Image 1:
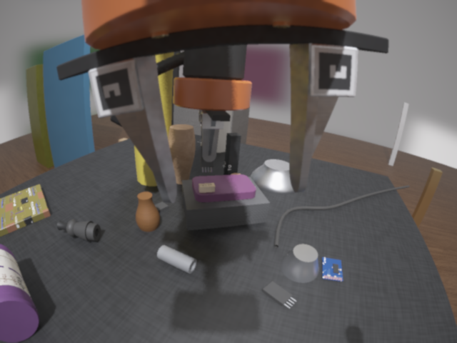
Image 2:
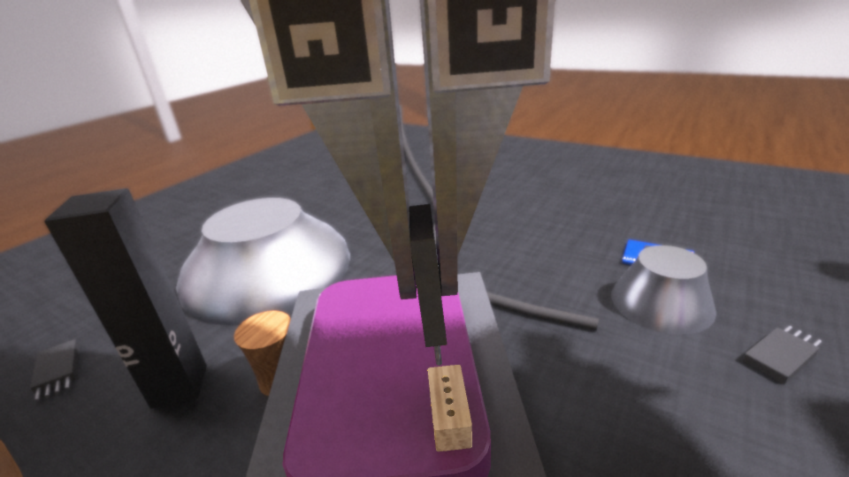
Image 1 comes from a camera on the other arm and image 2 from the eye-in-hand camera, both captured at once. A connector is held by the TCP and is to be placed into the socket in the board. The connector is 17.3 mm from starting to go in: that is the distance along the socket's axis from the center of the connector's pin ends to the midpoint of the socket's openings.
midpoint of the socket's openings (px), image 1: (206, 185)
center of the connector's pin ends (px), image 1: (206, 171)
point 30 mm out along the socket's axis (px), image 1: (207, 162)
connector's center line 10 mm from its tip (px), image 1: (207, 164)
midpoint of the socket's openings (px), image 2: (448, 394)
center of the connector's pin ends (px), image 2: (437, 346)
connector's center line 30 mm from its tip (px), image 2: (422, 234)
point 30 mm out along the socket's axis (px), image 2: (442, 300)
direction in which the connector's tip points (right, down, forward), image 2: [0.11, 0.86, 0.50]
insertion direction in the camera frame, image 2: [0.07, 0.86, 0.50]
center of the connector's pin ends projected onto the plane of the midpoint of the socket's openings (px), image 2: (441, 397)
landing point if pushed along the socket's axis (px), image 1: (206, 184)

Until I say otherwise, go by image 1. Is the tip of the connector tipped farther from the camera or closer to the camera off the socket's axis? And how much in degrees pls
closer, 2°

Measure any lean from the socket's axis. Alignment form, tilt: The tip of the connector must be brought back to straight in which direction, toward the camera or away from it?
The tip must be brought back 2° away from the camera.

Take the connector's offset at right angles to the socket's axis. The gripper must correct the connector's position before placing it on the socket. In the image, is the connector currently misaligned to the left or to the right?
To the left

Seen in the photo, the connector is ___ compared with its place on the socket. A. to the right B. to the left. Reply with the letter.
B

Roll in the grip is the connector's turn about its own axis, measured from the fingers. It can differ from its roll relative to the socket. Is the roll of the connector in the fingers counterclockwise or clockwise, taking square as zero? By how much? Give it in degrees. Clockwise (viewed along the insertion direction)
0°

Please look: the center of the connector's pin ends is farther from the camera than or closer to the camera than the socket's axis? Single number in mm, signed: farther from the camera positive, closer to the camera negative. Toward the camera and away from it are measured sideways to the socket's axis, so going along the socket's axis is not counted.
2

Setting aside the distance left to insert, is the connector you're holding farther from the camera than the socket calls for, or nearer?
Farther
